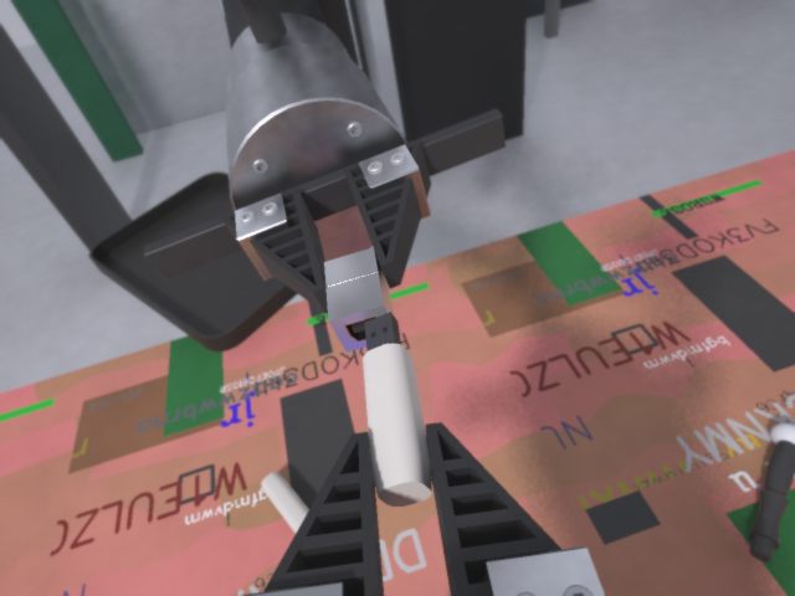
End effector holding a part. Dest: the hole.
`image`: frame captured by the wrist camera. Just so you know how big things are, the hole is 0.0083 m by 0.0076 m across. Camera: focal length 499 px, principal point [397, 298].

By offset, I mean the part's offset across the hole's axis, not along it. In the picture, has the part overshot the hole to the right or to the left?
It has overshot to the right.
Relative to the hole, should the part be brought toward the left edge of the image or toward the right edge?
It should be brought toward the left edge.
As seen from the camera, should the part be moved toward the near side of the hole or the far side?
far
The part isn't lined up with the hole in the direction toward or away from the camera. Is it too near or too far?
Too near
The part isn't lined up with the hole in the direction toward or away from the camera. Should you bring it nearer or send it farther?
Farther
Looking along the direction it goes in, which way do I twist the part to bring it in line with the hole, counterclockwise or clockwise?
Twist it 11.0° clockwise.
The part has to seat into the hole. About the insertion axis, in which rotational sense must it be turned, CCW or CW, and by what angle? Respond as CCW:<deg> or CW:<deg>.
CW:11.0
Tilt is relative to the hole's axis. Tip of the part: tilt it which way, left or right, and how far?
2.0° to the left
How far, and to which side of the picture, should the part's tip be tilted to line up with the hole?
2.0° to the left
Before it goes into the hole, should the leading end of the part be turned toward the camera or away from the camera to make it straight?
toward
